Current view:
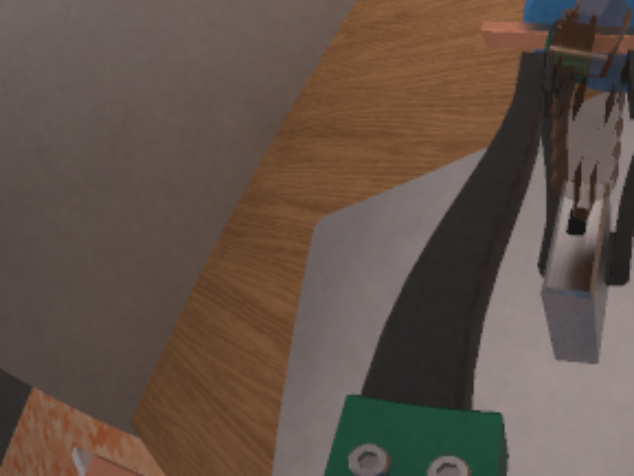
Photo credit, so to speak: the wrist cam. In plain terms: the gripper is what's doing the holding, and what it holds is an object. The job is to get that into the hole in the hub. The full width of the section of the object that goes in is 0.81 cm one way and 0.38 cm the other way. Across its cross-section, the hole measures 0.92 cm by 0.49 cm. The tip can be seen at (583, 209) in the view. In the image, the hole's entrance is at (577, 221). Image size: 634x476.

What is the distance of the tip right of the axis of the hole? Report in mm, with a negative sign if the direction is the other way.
+2
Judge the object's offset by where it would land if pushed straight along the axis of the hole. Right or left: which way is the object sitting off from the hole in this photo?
right
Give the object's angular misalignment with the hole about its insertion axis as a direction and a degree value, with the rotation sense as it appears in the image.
clockwise 8 deg
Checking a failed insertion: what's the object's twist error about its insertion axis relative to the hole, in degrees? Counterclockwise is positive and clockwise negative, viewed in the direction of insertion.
-8°
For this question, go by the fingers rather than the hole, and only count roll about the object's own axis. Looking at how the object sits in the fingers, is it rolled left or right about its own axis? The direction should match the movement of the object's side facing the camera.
left
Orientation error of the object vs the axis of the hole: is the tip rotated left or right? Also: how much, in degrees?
left, 5°
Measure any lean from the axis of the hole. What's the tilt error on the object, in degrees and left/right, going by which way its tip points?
5° left
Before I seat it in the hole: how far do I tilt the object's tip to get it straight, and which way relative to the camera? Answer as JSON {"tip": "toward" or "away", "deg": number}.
{"tip": "away", "deg": 9}
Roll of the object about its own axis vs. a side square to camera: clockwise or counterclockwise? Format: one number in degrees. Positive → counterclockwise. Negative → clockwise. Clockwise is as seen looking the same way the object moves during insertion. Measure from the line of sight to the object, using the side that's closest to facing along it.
-14
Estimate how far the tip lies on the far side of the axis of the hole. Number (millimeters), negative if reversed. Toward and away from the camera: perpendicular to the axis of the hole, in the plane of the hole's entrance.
-4
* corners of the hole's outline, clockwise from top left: (570, 206), (589, 208), (584, 236), (565, 234)
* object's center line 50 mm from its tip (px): (592, 33)
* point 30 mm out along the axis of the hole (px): (571, 148)
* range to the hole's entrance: 16.7 cm
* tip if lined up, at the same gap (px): (575, 197)
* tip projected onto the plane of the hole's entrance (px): (585, 233)
